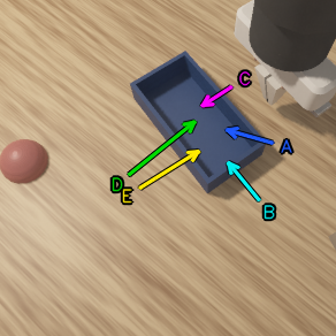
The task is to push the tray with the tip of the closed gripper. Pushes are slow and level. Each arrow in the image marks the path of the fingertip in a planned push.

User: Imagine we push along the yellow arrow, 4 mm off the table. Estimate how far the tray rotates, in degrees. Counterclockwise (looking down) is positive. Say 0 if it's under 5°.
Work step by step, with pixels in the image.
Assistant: The push goes from (140, 187) to (198, 151).
In the image, it goes mostly right.
The center of mass is at (196, 121).
The push's line passes below the center of mass.
Pushing right, below the center of mass, turns it counterclockwise.
Answer: 16
